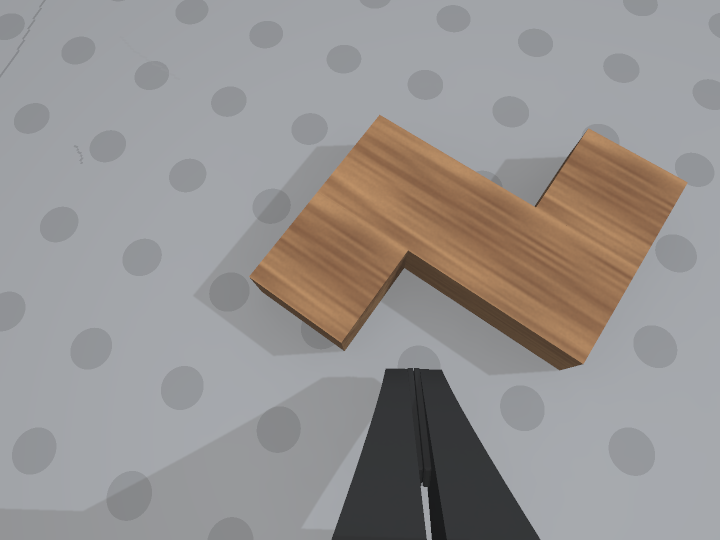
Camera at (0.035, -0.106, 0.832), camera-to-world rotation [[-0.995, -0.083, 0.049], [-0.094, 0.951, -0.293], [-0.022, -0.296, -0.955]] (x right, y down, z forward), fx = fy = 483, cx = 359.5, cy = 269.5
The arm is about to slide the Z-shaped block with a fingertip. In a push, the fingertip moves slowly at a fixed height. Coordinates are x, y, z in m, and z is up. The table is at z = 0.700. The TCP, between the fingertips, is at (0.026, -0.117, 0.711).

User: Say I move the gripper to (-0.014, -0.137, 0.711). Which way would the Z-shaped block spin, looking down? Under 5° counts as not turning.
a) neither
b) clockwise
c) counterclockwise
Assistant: c

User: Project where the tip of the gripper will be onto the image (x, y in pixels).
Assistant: (575, 308)

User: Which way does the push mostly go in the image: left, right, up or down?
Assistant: right
